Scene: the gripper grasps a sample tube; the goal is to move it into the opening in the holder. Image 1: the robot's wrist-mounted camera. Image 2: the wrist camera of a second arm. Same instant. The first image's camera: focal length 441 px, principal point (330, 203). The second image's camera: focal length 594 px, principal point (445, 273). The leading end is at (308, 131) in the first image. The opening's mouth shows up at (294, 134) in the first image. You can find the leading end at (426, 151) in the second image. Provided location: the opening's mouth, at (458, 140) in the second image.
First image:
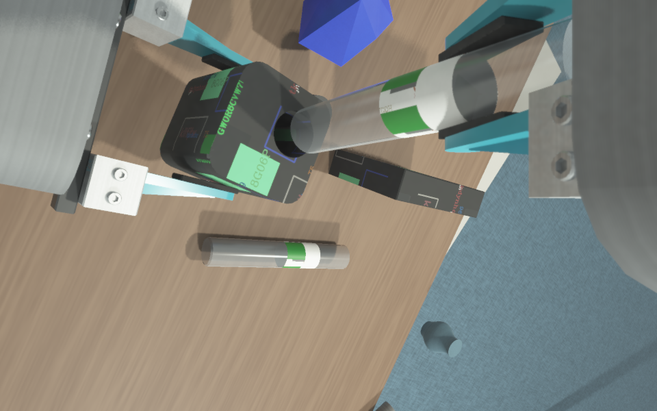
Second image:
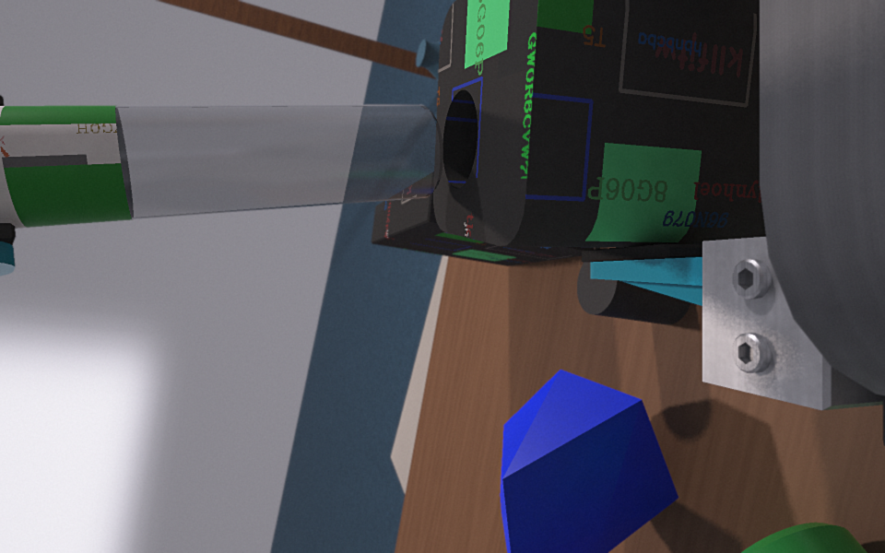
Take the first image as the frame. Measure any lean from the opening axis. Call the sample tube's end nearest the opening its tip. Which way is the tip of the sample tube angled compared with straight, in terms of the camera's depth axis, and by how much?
Away from the camera, 2°
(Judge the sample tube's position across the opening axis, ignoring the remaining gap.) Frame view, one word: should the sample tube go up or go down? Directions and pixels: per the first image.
down
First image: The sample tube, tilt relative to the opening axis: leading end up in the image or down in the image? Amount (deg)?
down, 7°
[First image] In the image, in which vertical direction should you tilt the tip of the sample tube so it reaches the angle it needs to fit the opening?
Up
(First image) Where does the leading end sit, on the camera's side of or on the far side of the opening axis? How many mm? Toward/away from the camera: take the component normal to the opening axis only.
far side, 3.0 mm
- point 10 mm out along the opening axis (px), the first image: (309, 134)
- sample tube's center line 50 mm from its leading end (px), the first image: (404, 107)
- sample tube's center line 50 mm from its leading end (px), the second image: (118, 163)
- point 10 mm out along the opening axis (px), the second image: (406, 136)
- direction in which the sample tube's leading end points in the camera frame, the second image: [0.91, -0.12, 0.40]
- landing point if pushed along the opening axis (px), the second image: (454, 153)
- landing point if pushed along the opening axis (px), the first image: (300, 131)
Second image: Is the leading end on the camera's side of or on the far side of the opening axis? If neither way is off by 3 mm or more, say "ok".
ok
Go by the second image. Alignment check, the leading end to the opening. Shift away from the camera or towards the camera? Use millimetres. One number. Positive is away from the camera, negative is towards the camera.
-2.0
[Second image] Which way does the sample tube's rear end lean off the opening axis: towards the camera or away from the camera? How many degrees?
towards, 5°
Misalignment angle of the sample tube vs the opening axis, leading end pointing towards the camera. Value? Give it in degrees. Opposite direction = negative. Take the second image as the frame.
-5
